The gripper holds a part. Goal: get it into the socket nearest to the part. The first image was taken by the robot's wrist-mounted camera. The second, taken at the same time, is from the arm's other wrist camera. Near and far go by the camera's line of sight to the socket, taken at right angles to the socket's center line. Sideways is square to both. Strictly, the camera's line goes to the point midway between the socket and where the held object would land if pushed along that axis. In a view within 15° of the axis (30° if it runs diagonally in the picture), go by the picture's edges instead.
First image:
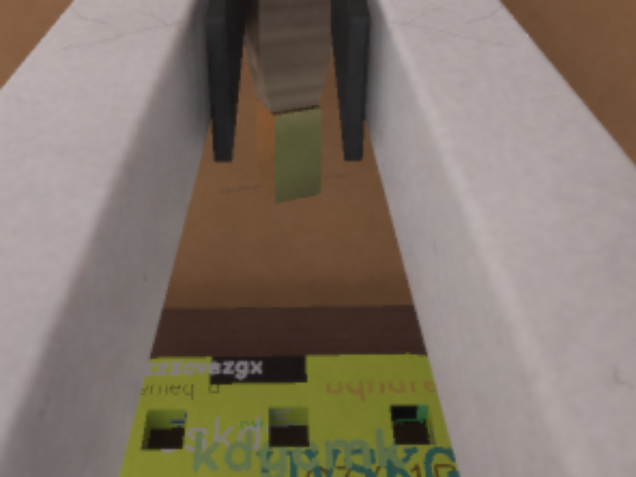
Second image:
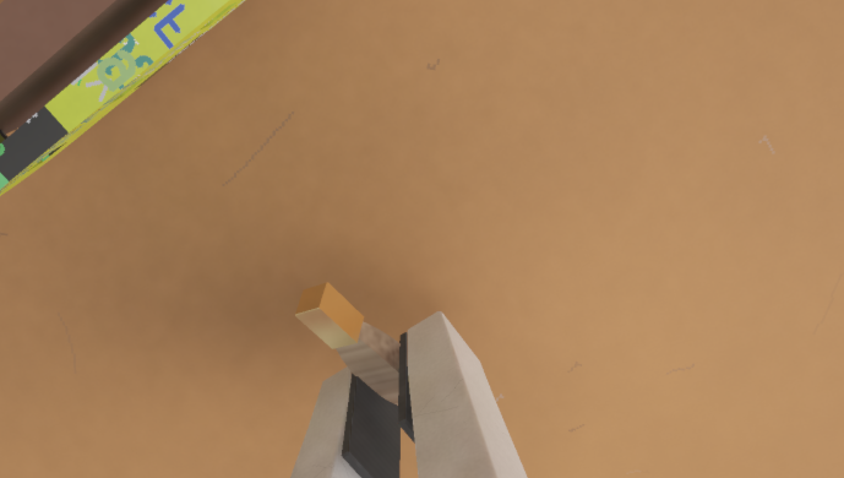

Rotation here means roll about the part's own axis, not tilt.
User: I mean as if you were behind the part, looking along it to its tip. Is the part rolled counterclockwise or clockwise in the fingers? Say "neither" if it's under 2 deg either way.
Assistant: counterclockwise

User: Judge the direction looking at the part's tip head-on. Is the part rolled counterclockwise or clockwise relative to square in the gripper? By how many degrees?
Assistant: 23 deg clockwise

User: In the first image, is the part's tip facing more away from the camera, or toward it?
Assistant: away
